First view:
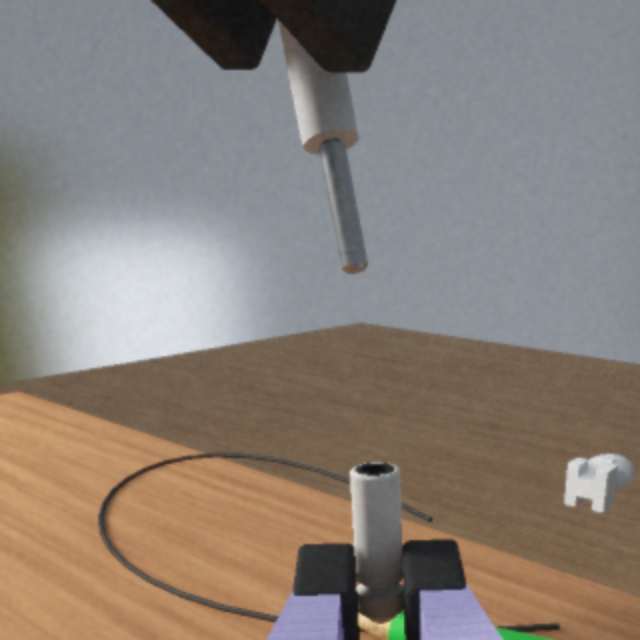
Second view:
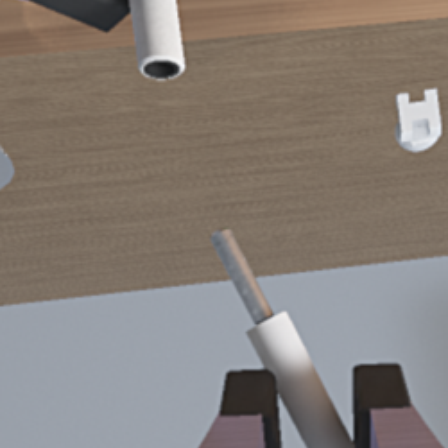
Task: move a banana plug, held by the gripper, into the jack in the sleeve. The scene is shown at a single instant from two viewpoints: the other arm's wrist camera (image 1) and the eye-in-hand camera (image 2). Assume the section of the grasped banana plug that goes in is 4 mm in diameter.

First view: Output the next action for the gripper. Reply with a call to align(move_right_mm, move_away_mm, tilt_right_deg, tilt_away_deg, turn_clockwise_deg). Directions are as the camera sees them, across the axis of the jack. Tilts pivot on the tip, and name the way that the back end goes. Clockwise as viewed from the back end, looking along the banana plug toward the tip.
align(1.6, -6.4, 9, -19, 0)
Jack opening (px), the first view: [375, 469]
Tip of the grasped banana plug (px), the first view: [355, 271]
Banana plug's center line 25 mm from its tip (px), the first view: [321, 91]
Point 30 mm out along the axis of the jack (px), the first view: [366, 263]
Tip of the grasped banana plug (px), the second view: [218, 231]
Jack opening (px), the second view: [161, 69]
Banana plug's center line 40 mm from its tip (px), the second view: [321, 428]
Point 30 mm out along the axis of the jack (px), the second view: [184, 238]
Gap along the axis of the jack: 28.4 mm
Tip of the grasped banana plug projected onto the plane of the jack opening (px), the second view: [197, 75]
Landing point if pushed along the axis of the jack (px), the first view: [364, 457]
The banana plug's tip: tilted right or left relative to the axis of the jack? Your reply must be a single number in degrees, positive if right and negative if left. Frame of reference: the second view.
-20
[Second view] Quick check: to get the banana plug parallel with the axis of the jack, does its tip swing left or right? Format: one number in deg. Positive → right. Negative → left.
20
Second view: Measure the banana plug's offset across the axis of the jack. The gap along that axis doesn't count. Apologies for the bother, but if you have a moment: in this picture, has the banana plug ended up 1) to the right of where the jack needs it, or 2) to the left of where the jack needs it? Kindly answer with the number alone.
1
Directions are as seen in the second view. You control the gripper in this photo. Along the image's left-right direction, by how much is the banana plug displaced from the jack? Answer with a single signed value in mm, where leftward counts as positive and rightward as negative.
-6.0 mm
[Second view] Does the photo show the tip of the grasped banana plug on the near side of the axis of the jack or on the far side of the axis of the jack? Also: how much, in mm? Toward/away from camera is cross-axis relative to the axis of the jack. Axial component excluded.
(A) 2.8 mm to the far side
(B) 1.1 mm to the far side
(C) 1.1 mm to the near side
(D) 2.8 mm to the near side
A
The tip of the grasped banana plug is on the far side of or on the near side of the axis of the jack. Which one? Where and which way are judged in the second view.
Far side
